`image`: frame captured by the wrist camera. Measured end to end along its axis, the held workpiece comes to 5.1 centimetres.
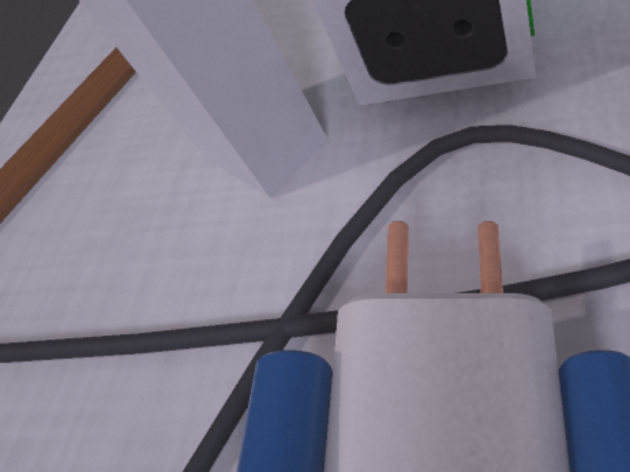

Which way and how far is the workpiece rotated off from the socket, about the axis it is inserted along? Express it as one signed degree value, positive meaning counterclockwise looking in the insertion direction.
-12.5°
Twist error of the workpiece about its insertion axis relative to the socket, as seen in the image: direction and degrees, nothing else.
clockwise 12.5°
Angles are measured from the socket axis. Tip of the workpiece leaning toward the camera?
Yes
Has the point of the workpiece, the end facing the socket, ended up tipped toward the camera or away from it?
Toward the camera
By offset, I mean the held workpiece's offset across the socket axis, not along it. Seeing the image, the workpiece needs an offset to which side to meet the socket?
The left
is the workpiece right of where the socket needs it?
yes
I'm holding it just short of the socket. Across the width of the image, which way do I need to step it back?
To the left.
